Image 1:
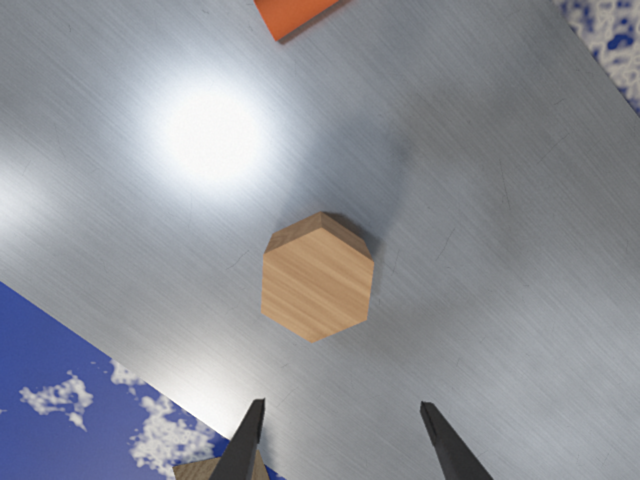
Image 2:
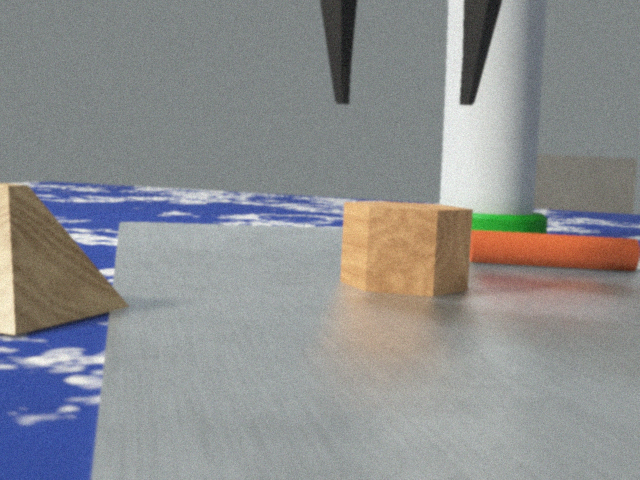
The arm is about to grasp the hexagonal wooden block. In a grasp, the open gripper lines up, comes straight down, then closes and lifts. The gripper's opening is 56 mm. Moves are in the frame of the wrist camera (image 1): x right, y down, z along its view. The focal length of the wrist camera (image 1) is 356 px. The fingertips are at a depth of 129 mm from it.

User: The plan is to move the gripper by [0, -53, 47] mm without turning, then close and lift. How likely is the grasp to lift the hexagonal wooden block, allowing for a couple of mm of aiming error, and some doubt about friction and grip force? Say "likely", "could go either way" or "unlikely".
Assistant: unlikely
